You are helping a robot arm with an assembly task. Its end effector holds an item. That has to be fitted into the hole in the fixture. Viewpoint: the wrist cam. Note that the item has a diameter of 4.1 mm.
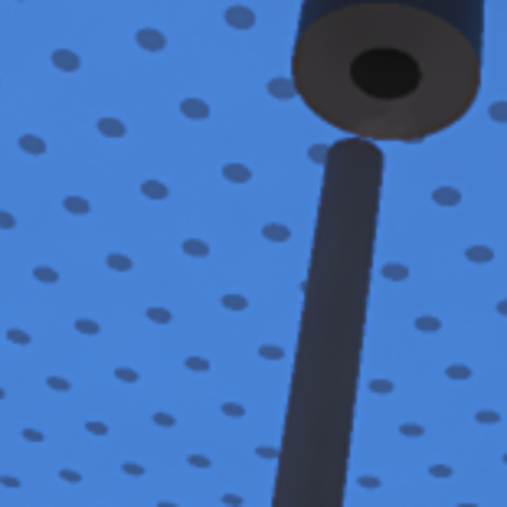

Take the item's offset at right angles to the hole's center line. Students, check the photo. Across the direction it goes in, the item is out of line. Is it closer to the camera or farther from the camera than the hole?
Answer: Farther

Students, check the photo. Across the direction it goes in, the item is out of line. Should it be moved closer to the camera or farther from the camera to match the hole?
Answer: Closer

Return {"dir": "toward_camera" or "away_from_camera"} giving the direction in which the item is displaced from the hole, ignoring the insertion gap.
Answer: {"dir": "away_from_camera"}

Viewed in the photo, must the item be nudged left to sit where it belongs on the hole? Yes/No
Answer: No

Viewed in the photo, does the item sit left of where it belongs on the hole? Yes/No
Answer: Yes

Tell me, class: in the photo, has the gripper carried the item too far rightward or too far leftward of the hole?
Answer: It has carried it too far leftward.
